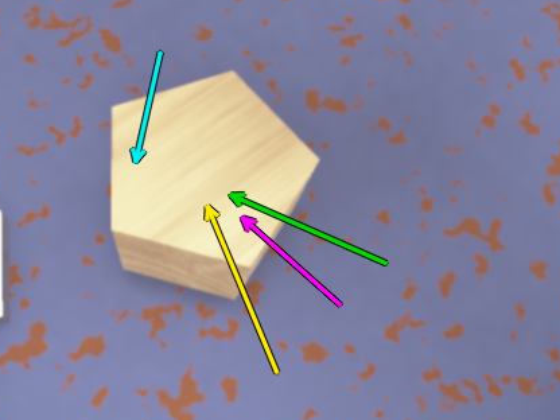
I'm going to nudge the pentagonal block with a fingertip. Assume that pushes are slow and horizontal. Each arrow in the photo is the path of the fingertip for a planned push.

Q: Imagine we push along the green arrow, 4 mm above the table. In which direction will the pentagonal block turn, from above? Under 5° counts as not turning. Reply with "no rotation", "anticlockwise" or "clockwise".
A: anticlockwise
